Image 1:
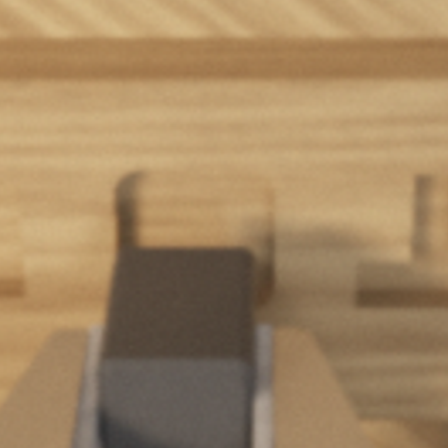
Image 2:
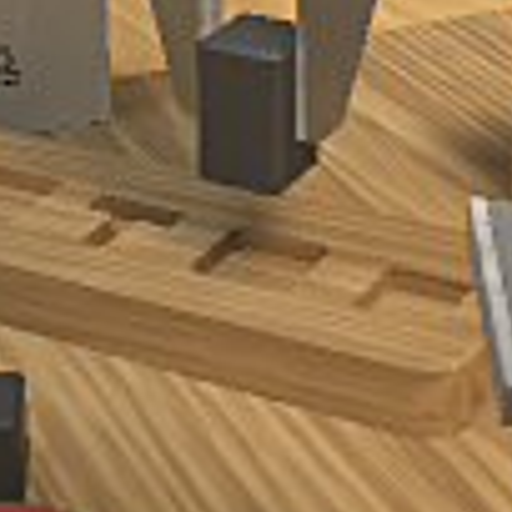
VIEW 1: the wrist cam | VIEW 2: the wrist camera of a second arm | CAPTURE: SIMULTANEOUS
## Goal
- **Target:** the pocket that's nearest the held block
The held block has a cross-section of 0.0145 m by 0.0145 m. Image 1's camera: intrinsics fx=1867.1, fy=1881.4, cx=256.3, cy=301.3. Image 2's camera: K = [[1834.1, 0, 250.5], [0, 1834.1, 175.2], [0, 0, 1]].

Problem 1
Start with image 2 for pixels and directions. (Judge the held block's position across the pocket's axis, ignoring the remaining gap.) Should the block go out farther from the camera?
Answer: Yes

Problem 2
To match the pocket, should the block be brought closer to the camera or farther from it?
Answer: Farther

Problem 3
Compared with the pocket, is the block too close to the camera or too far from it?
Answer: Too close
